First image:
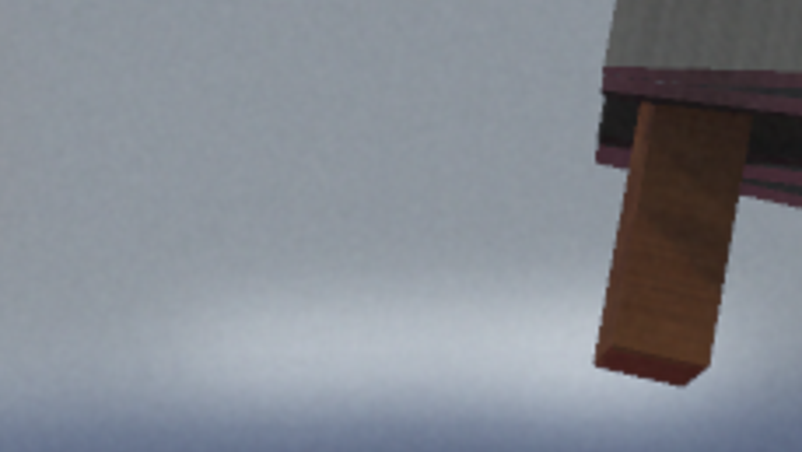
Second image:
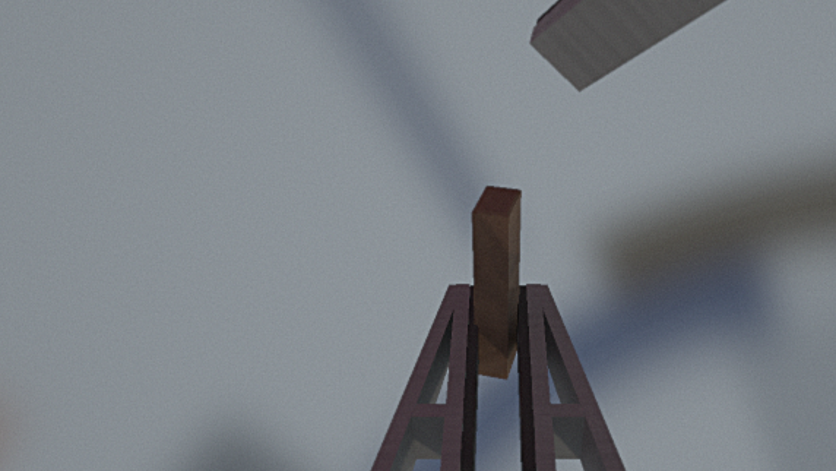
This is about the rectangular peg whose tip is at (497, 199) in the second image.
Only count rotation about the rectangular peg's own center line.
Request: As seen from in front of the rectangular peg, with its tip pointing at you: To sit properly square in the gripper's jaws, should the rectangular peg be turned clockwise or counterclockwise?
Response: counterclockwise

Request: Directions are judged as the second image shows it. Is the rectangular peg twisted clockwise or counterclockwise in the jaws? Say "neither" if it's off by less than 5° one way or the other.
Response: clockwise
